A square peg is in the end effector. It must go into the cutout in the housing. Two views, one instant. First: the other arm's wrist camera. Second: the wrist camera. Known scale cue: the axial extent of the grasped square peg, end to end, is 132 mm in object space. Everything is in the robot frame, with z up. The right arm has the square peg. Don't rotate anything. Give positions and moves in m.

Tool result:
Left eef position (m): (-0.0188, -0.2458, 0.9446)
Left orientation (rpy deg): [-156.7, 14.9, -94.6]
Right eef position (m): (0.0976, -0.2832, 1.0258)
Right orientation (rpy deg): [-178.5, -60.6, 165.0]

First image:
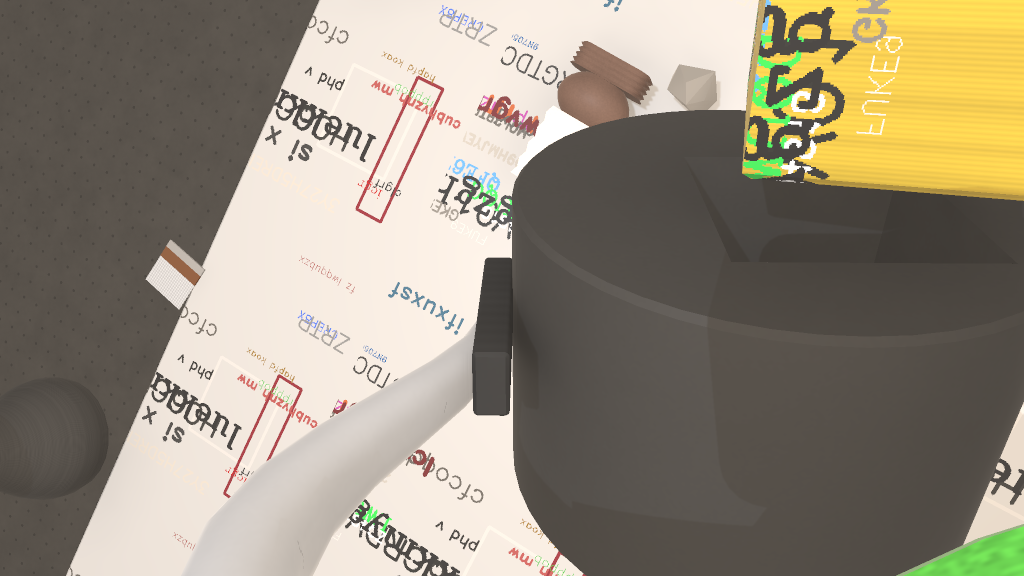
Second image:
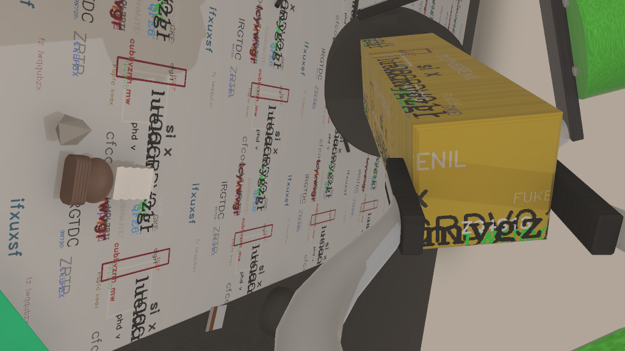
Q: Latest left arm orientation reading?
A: [-156.7, 14.9, -94.6]
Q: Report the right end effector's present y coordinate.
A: -0.2832
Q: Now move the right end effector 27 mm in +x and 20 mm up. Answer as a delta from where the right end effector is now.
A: (0.0270, 0.0000, 0.0200)
